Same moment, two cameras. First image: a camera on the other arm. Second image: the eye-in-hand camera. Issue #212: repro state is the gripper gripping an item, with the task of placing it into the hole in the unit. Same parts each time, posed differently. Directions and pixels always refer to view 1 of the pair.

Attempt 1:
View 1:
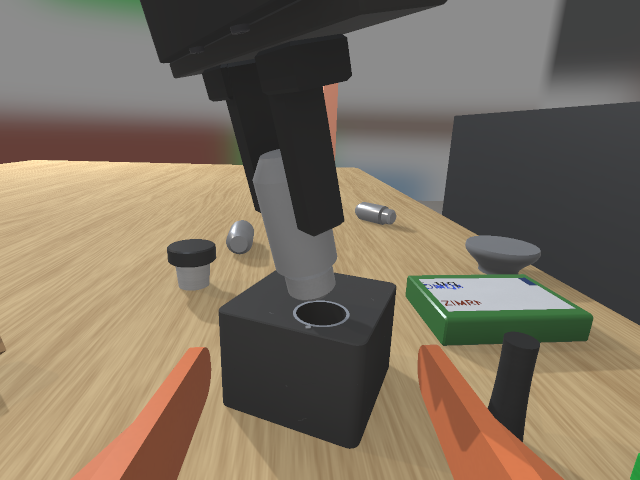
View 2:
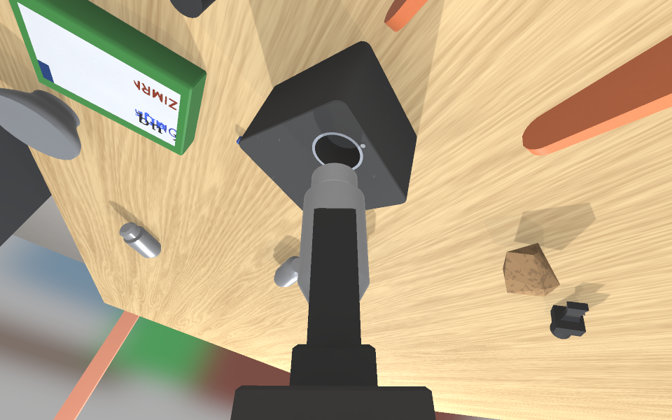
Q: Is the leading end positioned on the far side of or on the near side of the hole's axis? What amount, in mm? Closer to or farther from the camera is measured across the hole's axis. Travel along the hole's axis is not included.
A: 3.6 mm to the far side
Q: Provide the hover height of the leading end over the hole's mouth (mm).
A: 7.1

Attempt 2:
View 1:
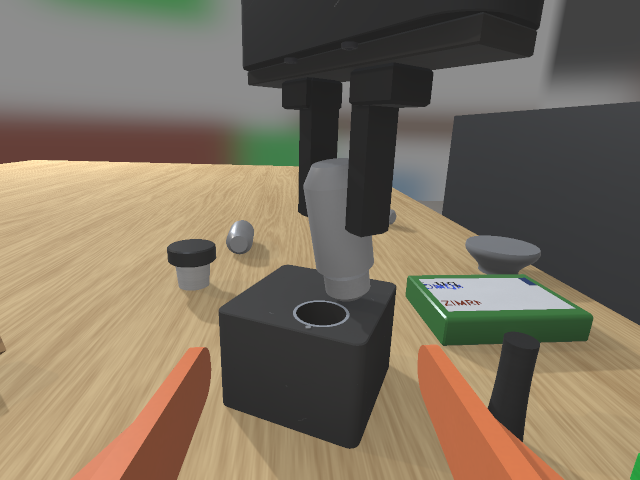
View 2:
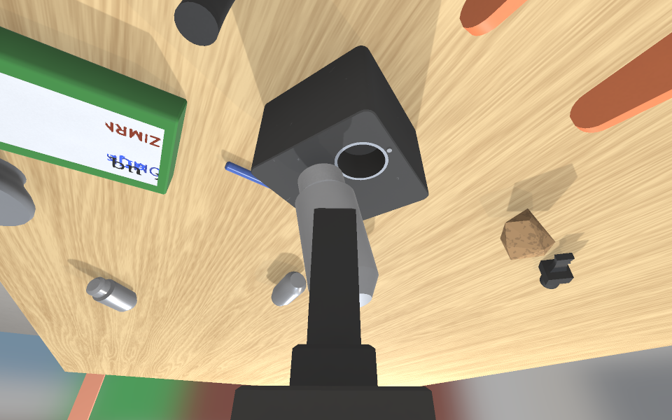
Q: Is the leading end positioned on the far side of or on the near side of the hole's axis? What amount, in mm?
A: 14.3 mm to the far side
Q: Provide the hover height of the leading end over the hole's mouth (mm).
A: 2.6

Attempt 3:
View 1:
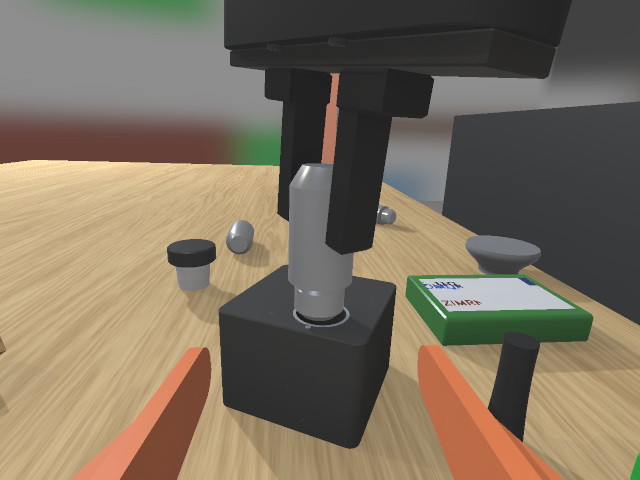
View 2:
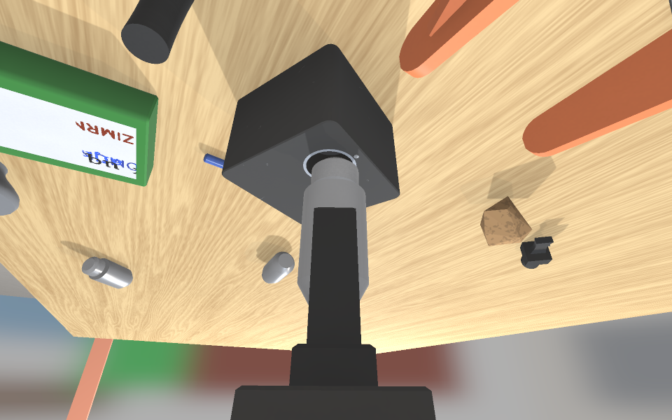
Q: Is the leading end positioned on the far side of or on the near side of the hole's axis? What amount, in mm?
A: 2.5 mm to the near side
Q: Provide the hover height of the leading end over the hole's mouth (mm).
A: 1.3
